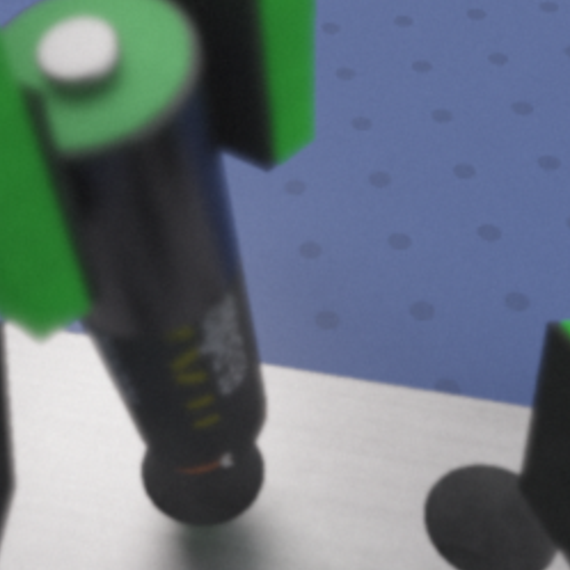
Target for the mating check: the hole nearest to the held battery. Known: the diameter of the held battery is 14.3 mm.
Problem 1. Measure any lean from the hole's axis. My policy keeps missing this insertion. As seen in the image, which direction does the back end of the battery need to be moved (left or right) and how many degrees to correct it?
Right, 7.3 degrees
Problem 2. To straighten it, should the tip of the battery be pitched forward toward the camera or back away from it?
The tip should be pitched forward toward the camera.
